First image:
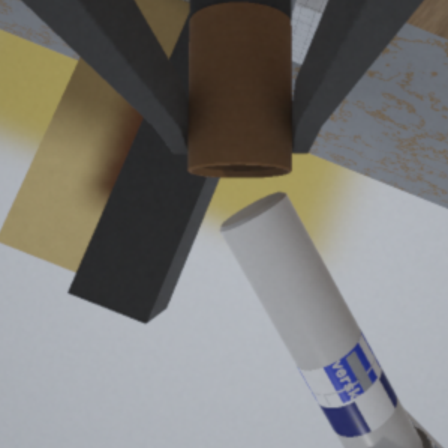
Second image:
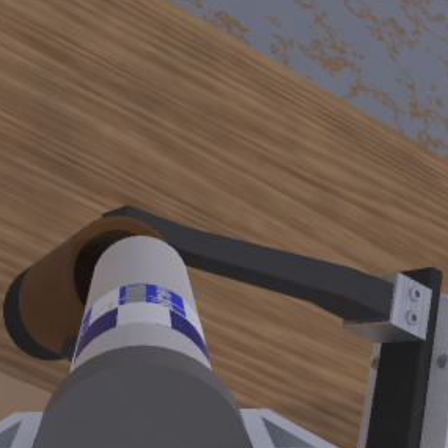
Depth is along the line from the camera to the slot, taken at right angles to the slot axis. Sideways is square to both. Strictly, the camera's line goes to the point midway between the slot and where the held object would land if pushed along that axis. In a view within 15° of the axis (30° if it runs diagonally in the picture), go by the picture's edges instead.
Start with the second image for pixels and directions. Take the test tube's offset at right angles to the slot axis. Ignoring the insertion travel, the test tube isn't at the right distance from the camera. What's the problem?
It's too close to the camera.
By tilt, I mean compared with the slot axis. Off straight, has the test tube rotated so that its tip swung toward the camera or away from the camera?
Away from the camera
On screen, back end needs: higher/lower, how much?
Higher, 12°
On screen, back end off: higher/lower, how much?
Lower, 12°
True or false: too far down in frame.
True
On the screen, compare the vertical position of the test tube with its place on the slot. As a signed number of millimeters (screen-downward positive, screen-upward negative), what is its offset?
+3.2 mm
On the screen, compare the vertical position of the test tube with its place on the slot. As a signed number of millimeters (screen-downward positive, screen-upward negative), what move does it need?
-3.2 mm
